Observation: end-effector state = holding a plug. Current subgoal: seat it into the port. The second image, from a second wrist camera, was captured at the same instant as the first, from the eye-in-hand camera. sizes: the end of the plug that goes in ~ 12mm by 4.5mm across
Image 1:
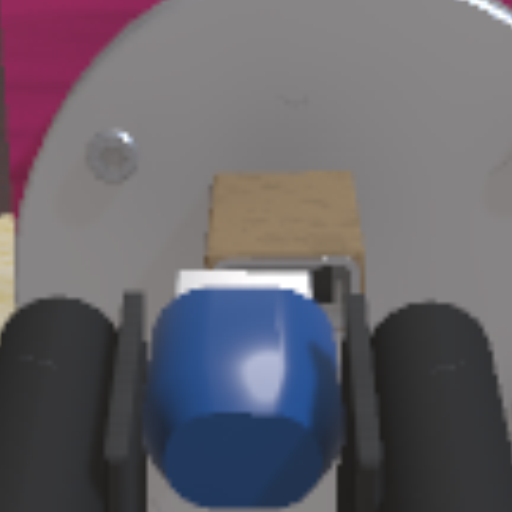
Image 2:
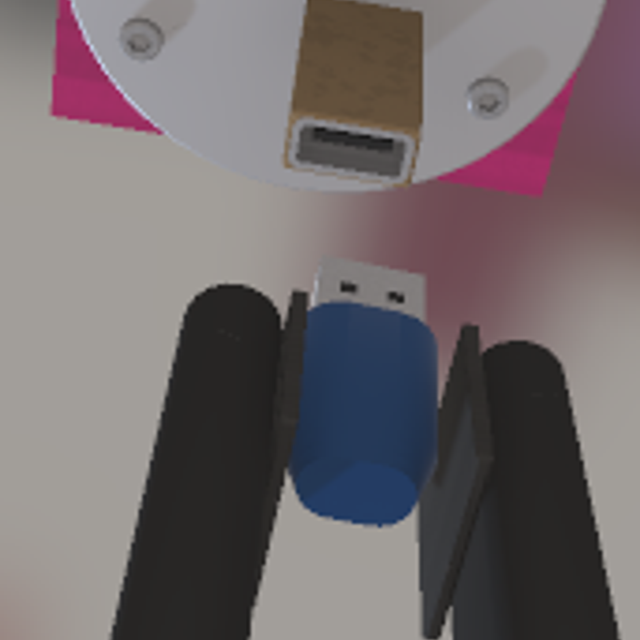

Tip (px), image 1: (243, 294)
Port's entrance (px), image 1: (285, 292)
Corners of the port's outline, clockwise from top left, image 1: (220, 268), (350, 265), (350, 316), (221, 319)
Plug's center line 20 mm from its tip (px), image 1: (242, 378)
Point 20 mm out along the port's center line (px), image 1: (287, 361)
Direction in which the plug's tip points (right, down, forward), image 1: [0.01, -0.33, 0.94]
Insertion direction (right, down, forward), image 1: [0.02, -0.30, 0.96]
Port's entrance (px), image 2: (351, 151)
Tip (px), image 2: (369, 280)
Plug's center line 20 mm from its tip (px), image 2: (362, 388)
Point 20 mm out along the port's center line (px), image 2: (343, 246)
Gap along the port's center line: 17.6 mm
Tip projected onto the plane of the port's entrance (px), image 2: (374, 195)
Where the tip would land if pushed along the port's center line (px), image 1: (245, 238)
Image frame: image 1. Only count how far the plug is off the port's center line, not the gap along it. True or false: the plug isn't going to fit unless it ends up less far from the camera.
False
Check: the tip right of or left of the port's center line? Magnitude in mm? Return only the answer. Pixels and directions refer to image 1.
Left, 4.0 mm
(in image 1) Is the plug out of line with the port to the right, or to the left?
left
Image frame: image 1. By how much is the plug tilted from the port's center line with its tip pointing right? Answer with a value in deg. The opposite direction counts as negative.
-1
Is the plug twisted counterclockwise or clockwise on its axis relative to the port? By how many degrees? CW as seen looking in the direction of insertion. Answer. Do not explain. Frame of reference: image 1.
Clockwise, 2°
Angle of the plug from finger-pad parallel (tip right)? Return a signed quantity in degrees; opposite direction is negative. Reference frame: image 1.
0
